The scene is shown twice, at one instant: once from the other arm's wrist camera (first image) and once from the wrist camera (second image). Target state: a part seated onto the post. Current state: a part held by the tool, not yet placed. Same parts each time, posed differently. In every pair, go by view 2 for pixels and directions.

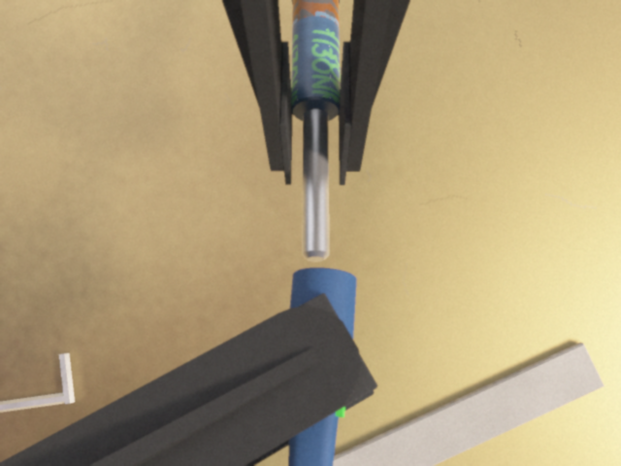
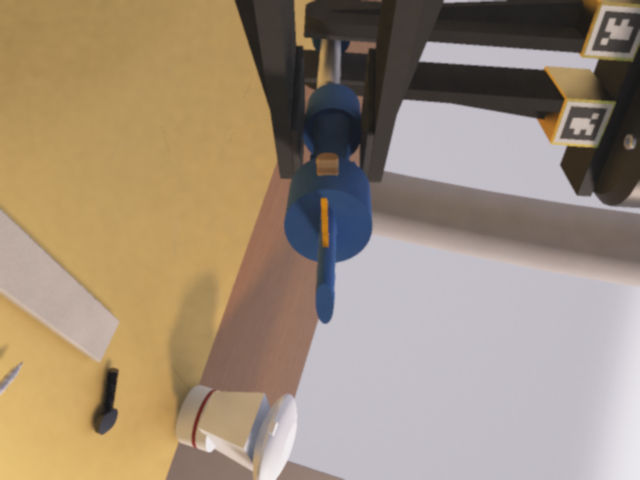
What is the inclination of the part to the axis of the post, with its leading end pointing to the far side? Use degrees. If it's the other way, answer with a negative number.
4

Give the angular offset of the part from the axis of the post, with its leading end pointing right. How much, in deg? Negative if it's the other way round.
0

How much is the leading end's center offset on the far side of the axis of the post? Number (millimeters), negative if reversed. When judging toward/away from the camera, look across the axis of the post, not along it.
2.2
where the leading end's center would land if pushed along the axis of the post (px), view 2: [333, 101]

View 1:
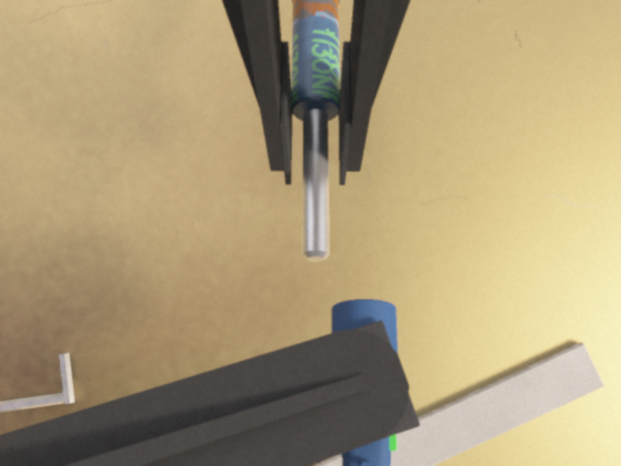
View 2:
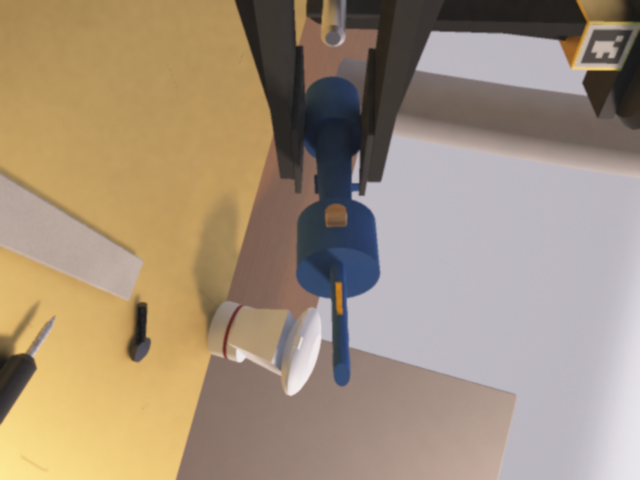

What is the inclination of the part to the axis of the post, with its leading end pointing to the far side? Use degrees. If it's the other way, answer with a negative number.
1

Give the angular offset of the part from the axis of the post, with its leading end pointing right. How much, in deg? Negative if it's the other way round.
-3

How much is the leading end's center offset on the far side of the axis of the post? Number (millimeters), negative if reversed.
11.1
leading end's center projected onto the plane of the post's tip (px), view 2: [332, 73]

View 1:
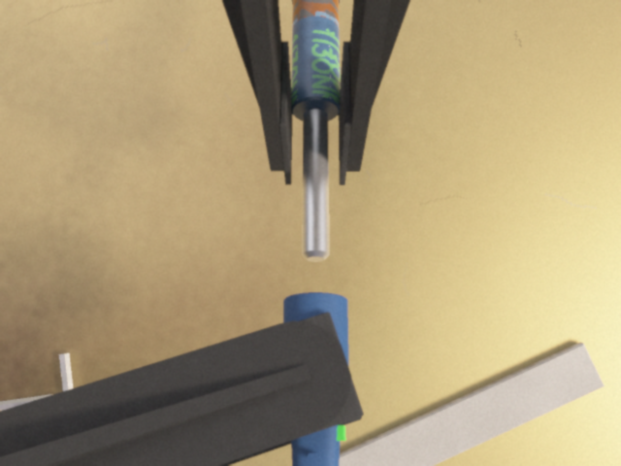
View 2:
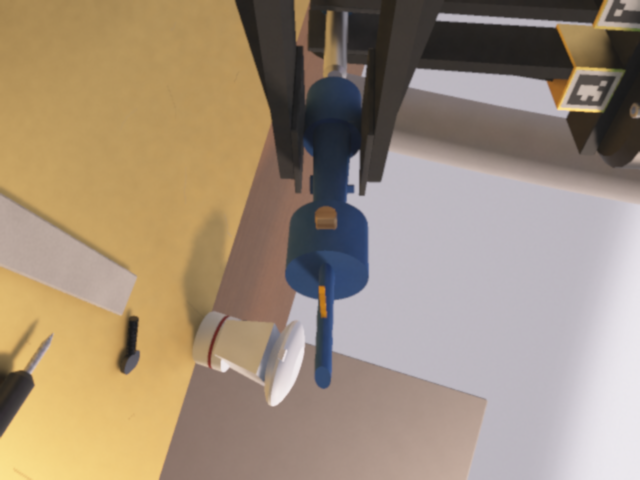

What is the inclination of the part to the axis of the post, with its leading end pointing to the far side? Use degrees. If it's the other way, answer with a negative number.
0

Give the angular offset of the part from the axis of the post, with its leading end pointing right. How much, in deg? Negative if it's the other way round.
0

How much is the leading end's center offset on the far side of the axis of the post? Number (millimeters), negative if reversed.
0.0
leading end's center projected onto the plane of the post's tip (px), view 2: [334, 76]

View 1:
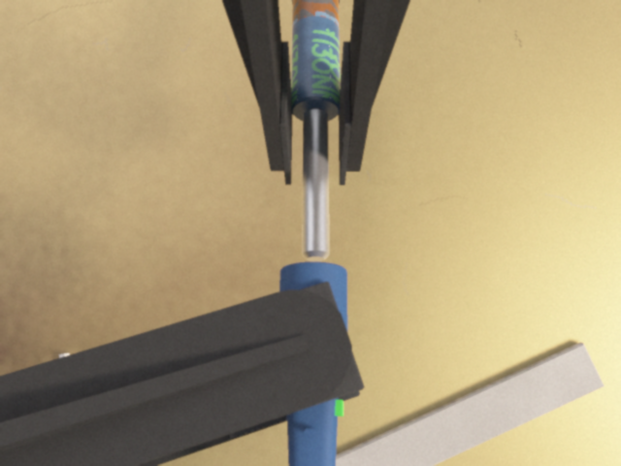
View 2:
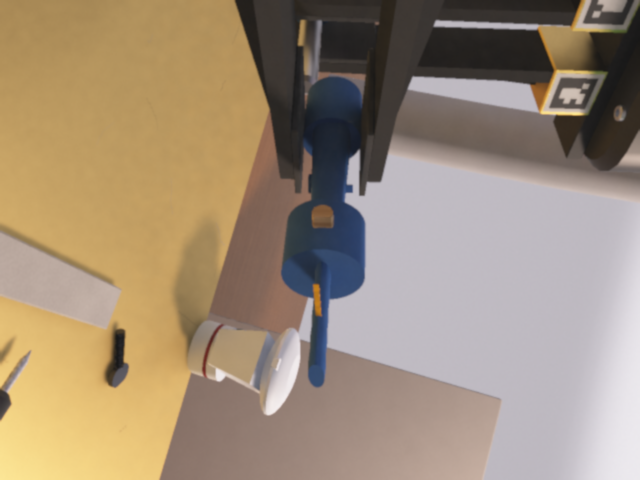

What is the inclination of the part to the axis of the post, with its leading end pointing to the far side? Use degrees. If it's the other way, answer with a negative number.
0

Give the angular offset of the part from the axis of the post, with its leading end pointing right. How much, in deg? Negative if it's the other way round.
1

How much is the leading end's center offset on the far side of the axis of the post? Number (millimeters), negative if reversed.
-0.6
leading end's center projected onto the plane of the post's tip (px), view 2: [334, 87]

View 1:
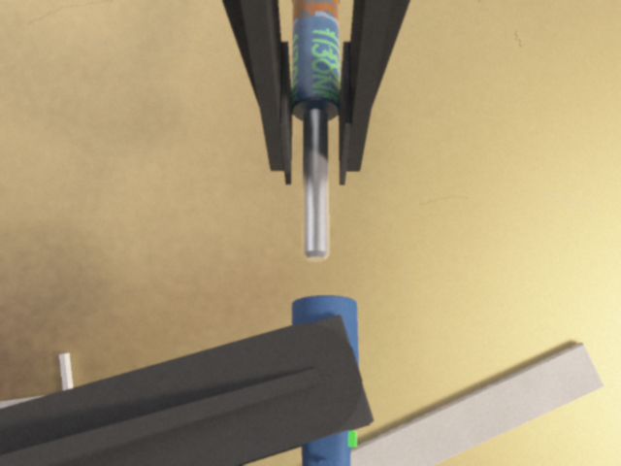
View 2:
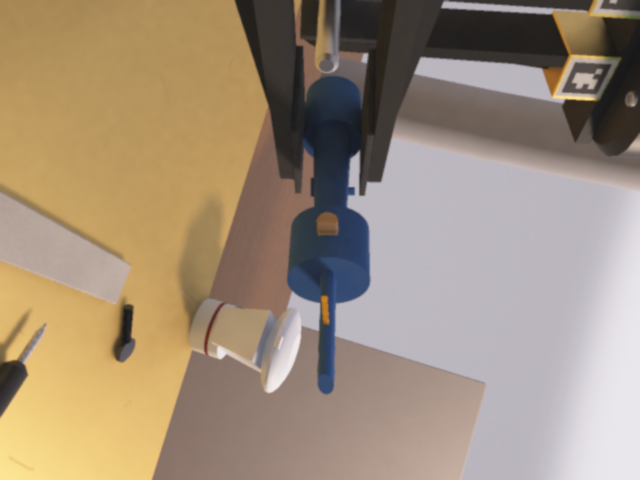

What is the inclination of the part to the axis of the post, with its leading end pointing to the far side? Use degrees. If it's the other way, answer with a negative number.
0

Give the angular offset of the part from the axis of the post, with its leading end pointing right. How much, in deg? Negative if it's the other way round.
0

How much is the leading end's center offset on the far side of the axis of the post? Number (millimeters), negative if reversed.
2.1
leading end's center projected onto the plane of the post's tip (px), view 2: [334, 72]
